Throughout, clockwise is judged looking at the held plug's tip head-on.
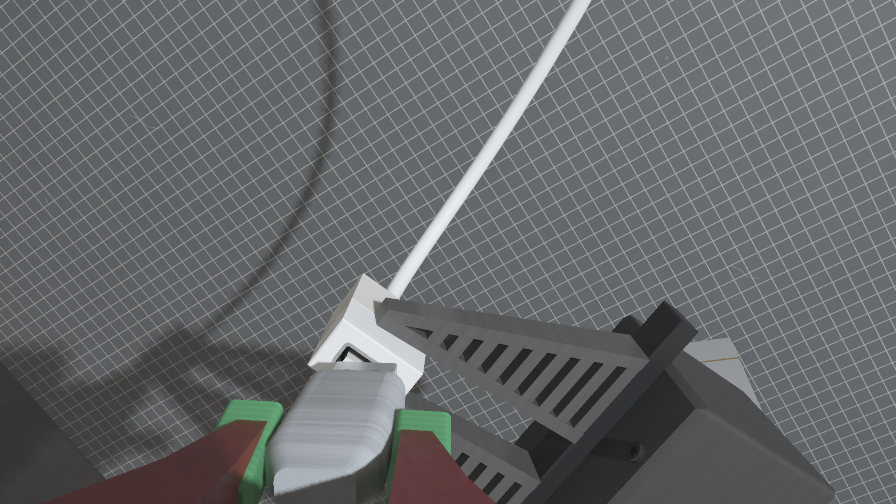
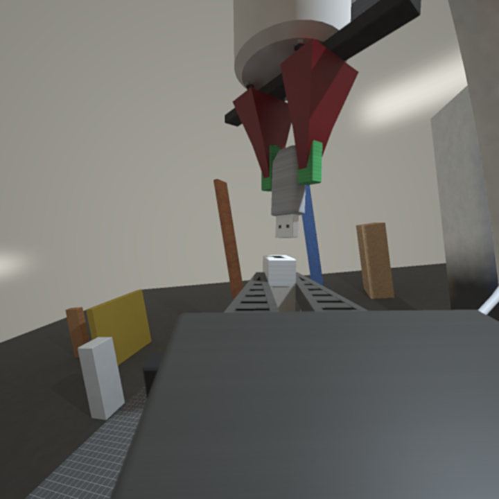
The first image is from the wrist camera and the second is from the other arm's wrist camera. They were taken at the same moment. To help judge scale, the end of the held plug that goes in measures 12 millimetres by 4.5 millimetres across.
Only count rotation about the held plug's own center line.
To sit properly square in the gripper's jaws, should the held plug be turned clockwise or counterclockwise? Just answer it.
counterclockwise
